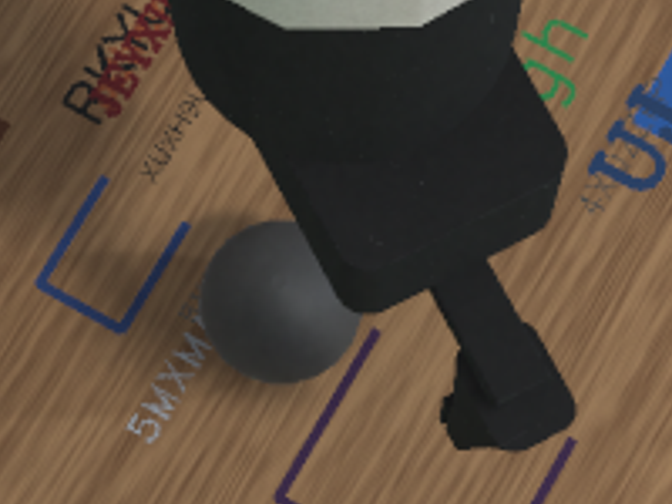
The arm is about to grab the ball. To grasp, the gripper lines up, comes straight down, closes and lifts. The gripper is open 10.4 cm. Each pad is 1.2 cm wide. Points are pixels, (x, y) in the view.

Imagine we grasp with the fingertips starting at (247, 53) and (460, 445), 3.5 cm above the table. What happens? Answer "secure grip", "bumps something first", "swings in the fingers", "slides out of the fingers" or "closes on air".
closes on air
